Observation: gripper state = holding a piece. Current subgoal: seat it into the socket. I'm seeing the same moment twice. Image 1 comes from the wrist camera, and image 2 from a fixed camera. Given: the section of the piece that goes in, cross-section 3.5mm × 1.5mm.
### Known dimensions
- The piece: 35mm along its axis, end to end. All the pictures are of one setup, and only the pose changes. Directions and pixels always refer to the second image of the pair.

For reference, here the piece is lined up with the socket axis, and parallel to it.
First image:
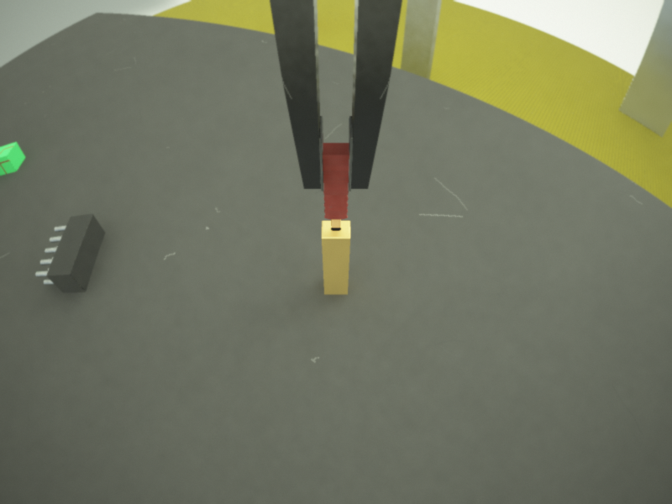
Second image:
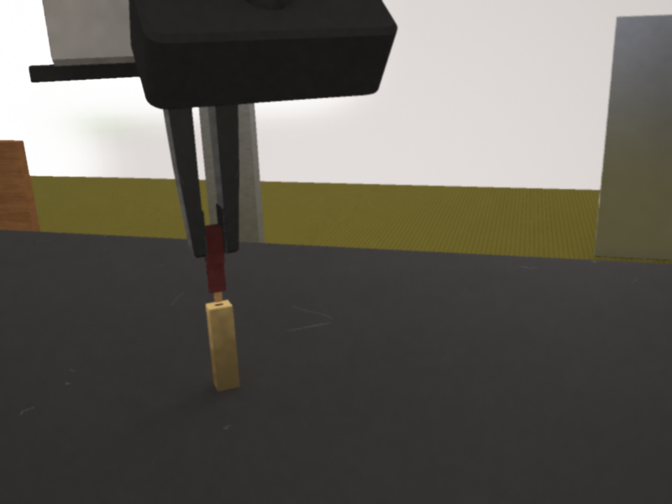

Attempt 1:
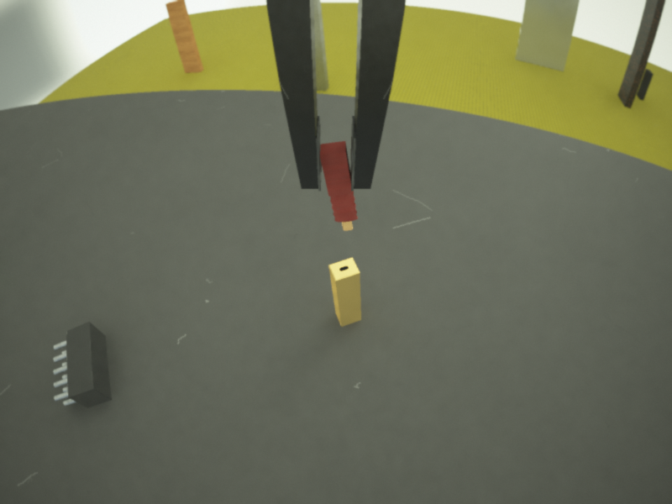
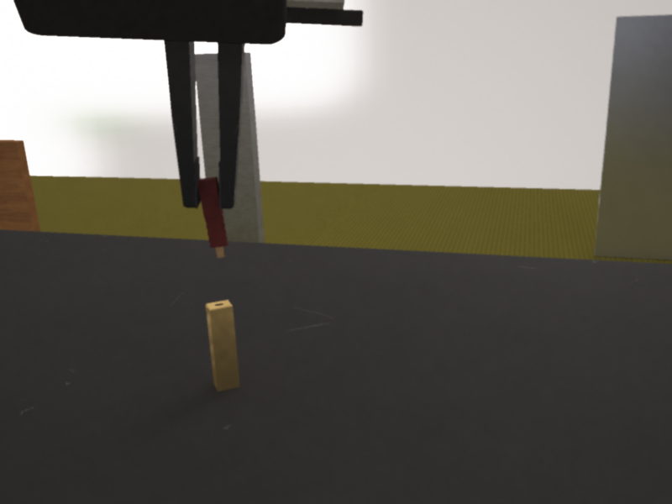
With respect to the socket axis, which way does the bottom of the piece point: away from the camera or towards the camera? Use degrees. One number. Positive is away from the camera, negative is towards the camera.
-3

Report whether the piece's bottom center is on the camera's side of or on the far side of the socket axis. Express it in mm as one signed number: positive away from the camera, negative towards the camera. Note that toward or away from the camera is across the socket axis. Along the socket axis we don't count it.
1

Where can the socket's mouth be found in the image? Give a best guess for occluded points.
(219, 304)

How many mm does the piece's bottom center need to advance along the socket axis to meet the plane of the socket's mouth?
22 mm

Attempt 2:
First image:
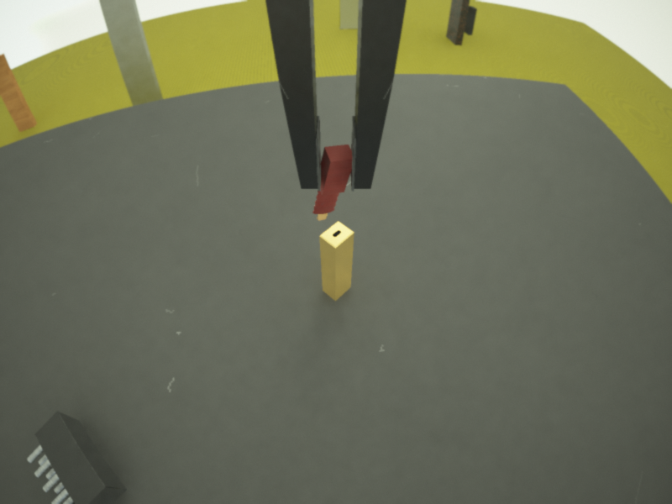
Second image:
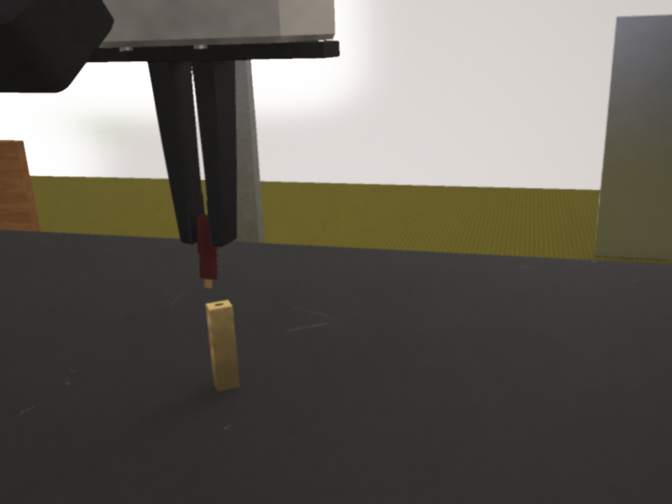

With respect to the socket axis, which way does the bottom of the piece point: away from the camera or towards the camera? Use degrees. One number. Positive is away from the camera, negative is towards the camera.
13

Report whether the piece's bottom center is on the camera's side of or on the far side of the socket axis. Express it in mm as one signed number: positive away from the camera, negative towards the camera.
4

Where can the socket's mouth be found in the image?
(219, 304)

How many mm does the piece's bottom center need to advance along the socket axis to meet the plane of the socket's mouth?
7 mm

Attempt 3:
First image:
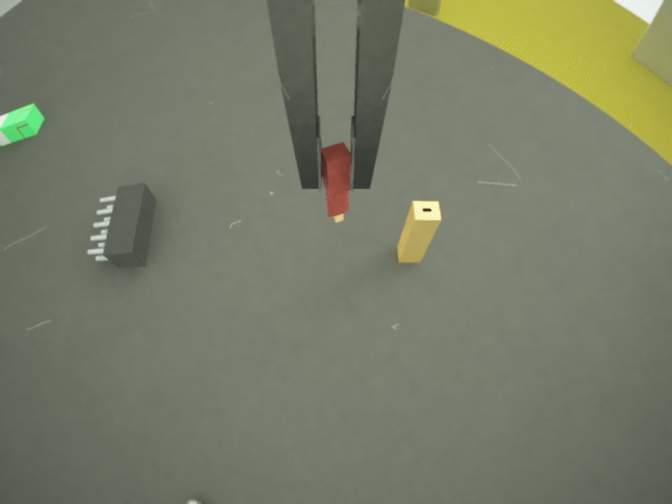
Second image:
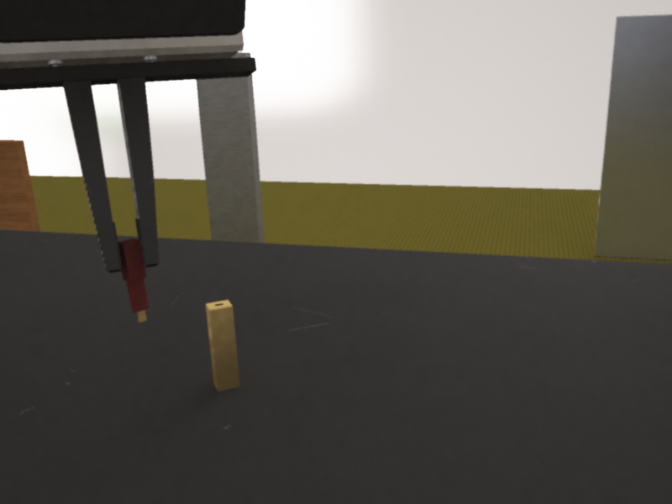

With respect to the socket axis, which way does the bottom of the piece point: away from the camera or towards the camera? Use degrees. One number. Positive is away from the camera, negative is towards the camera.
-4

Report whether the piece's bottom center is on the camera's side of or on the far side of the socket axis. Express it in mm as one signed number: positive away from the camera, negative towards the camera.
-10

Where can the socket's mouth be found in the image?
(219, 304)

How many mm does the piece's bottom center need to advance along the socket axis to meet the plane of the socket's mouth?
1 mm

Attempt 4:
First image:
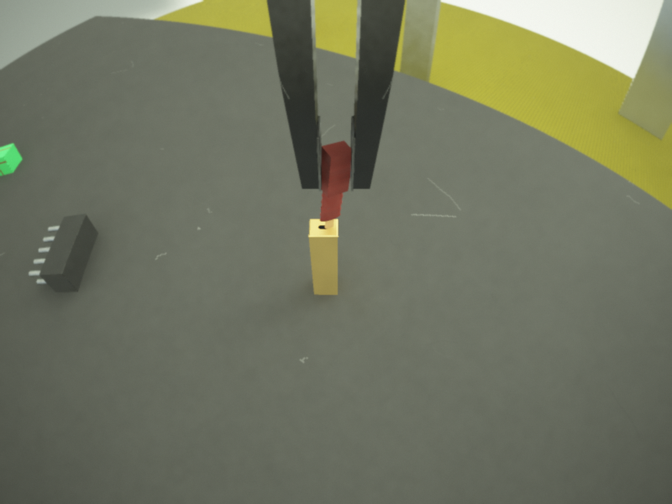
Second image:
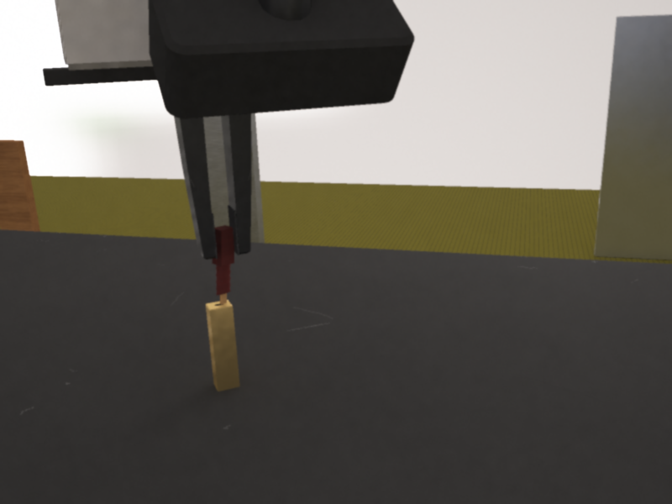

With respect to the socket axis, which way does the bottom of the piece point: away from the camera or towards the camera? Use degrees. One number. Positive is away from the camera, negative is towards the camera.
-1

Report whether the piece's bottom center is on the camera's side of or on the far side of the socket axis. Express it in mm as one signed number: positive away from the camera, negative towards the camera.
0

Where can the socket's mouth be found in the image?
(219, 304)

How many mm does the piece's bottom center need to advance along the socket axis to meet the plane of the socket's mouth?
0 mm

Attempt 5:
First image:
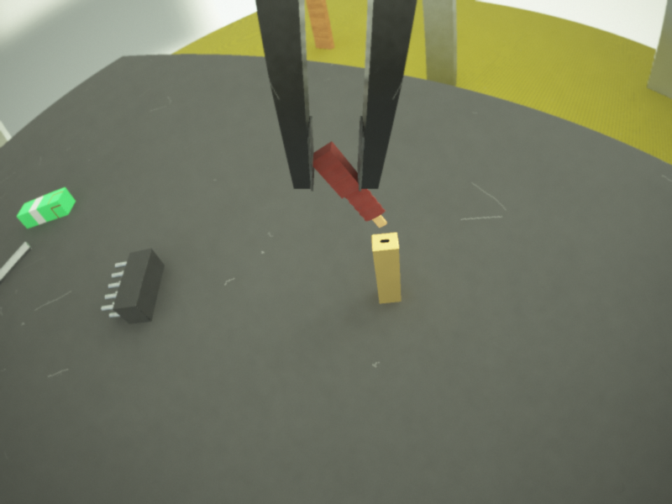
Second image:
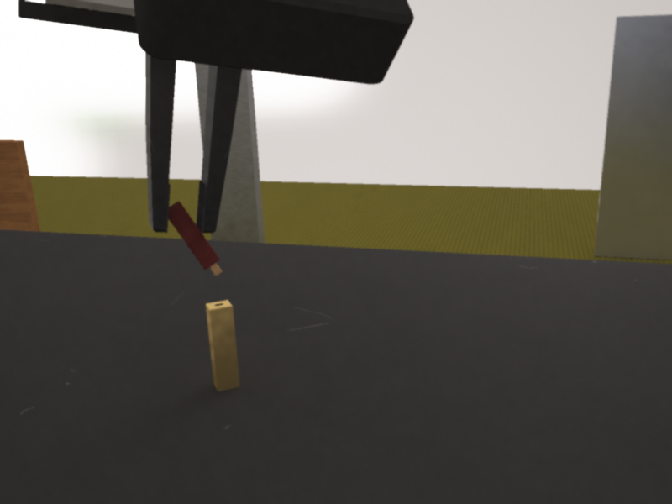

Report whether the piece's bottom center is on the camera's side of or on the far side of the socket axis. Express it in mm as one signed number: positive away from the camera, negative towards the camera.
-7

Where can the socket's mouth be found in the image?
(219, 304)

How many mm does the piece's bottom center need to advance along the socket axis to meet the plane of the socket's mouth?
17 mm
